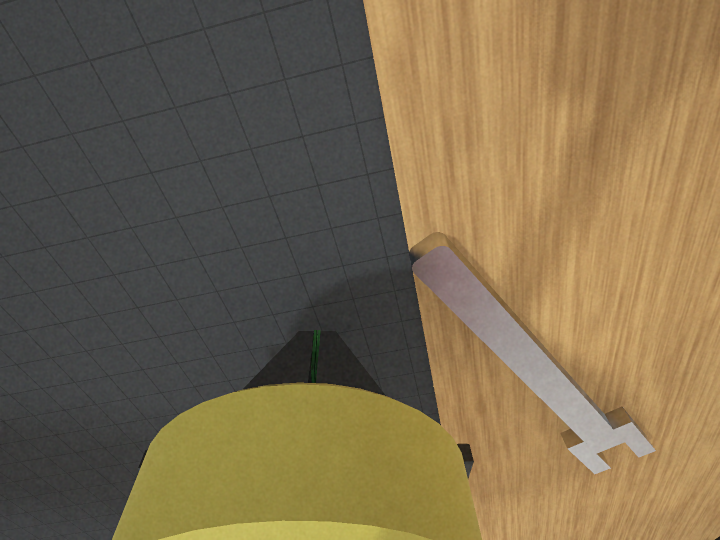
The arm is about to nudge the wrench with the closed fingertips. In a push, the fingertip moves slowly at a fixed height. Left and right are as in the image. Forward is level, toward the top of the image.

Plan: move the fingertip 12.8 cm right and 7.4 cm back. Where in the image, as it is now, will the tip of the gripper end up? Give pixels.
(600, 447)

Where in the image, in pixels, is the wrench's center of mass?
(552, 383)

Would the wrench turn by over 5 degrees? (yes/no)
yes

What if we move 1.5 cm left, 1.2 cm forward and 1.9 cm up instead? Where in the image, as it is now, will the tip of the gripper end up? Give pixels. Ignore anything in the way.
(263, 360)

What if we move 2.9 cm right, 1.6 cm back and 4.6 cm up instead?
(410, 489)

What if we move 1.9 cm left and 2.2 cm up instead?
(254, 394)
